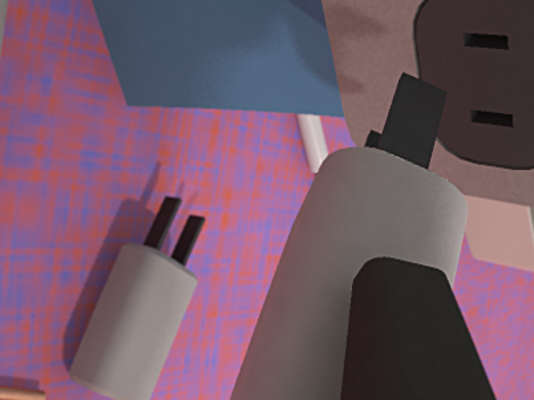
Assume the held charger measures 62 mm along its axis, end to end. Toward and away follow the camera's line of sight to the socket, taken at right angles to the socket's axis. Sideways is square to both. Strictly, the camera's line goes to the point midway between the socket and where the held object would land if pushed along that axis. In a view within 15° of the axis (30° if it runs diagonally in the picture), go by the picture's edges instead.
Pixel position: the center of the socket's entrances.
[488, 80]
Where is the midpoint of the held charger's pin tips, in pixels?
[406, 112]
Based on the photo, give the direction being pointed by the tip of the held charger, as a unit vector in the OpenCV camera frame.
[0.27, -0.87, 0.41]
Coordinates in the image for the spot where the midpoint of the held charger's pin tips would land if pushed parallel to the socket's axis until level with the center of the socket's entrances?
[448, 74]
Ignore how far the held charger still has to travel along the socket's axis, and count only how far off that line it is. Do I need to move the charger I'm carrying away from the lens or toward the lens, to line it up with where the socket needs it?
I need to move it toward the lens.
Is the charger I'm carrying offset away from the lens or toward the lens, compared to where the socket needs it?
It's offset away from the lens.
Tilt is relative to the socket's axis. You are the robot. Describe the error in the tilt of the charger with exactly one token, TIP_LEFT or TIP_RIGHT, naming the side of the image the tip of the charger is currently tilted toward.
TIP_LEFT
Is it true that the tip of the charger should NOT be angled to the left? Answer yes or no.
yes
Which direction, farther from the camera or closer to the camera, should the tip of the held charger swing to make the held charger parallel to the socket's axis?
Farther
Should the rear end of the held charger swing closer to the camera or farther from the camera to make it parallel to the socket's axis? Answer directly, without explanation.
Closer
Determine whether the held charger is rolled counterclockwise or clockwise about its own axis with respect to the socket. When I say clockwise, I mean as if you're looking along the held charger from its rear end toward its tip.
Clockwise
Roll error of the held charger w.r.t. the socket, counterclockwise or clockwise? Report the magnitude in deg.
Clockwise, 35.3 deg
